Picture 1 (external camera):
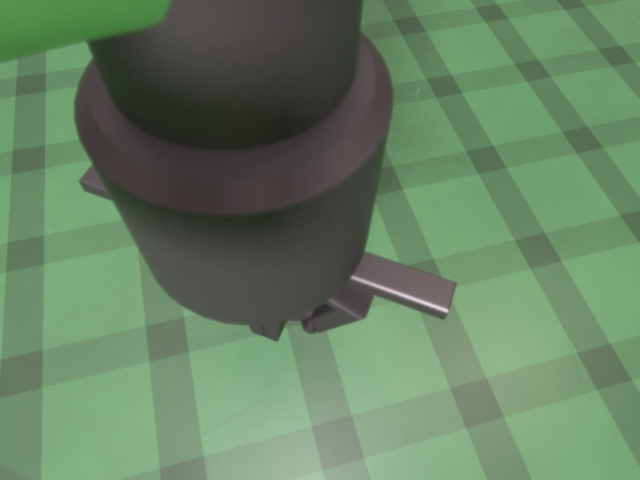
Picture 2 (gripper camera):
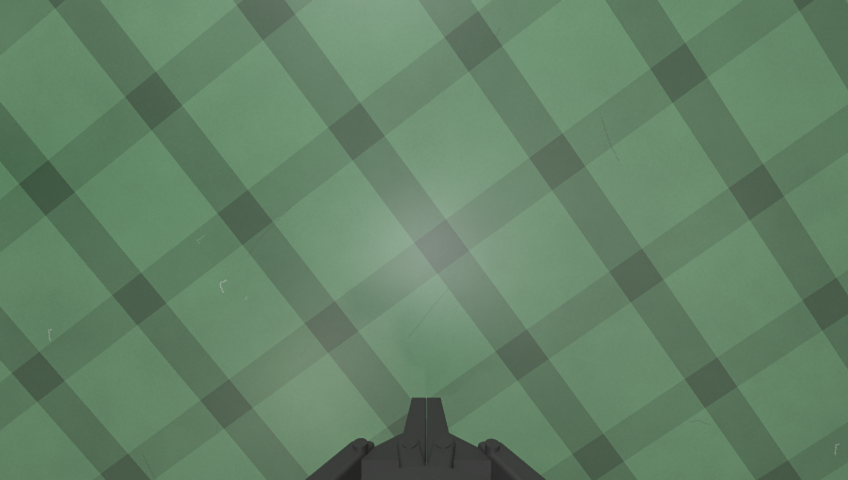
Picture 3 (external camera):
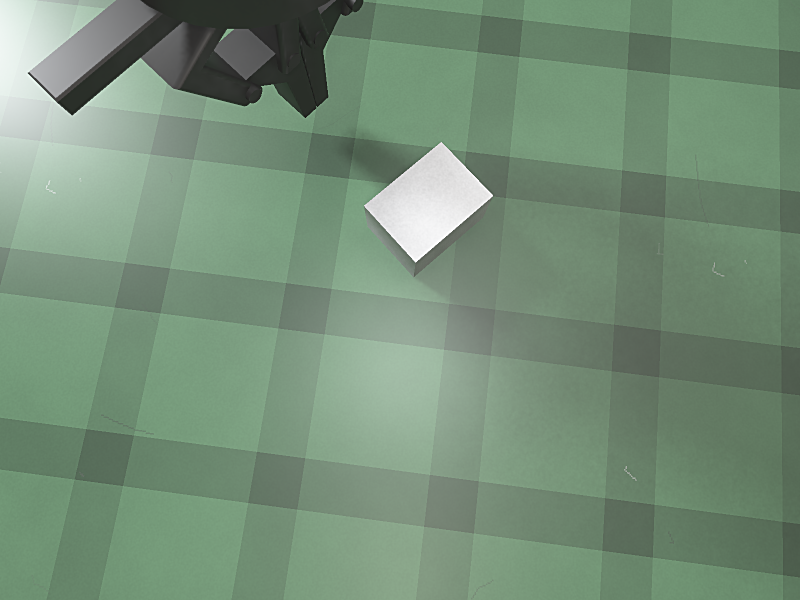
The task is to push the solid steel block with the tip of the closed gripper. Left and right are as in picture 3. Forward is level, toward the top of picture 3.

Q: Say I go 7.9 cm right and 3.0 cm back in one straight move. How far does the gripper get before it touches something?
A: About 4.6 cm
